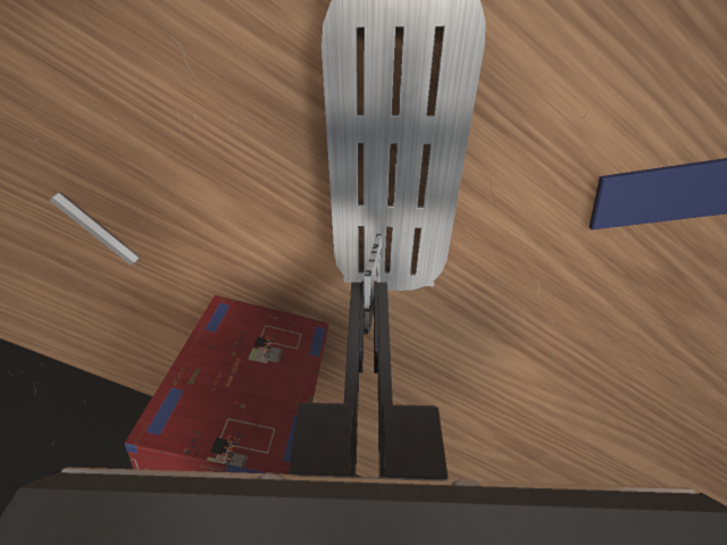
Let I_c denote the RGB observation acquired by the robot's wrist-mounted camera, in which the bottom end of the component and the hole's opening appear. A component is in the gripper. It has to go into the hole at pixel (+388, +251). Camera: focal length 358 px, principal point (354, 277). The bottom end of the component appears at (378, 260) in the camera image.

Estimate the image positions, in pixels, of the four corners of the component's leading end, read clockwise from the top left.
(376, 232), (382, 233), (379, 285), (374, 284)
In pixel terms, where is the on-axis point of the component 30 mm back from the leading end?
(367, 303)
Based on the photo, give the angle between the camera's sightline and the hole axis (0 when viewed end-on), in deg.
34 deg
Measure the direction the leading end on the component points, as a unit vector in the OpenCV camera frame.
[0.17, -0.52, 0.84]
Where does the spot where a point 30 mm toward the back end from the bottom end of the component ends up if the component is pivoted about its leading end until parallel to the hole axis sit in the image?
(374, 311)
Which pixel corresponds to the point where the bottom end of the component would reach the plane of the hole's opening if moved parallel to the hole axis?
(379, 247)
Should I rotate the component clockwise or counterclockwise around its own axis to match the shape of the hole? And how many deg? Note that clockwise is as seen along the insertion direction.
0 deg
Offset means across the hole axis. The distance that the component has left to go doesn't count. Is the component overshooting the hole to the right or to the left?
left
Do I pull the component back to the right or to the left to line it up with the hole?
right
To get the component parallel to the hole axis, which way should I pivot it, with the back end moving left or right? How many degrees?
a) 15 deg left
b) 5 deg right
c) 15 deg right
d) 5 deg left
b
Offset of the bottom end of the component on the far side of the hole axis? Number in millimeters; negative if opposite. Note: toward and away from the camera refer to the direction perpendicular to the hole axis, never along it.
-2.2
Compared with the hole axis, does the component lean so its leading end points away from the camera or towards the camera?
away
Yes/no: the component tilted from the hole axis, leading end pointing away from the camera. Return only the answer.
yes
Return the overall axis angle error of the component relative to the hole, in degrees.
8 deg
